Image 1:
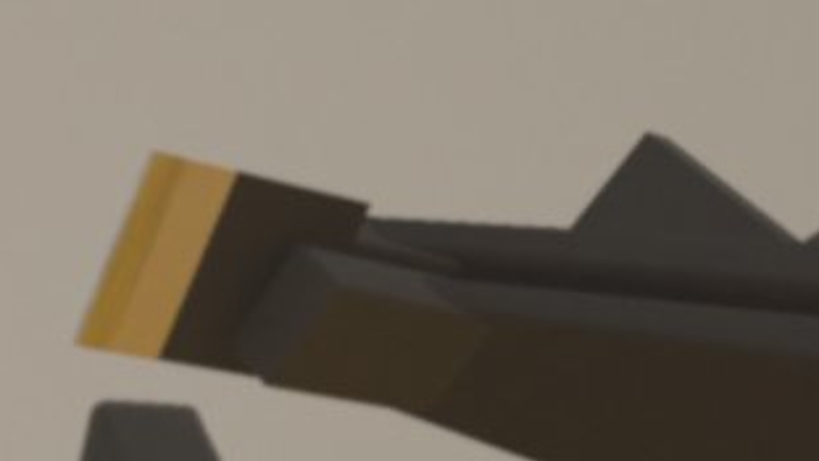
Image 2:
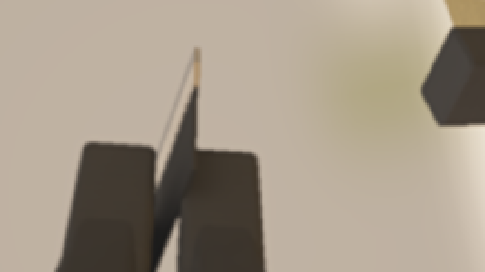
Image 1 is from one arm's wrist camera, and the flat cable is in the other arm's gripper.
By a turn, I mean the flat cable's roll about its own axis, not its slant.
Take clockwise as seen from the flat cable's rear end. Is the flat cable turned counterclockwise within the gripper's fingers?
no

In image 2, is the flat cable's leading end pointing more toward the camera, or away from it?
away

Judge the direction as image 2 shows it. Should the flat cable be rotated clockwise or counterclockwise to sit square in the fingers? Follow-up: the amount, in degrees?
14° counterclockwise

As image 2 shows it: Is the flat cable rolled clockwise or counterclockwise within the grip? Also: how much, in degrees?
14° clockwise

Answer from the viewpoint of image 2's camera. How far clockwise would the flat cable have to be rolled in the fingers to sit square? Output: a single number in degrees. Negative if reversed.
-14

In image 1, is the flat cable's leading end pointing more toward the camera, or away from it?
toward
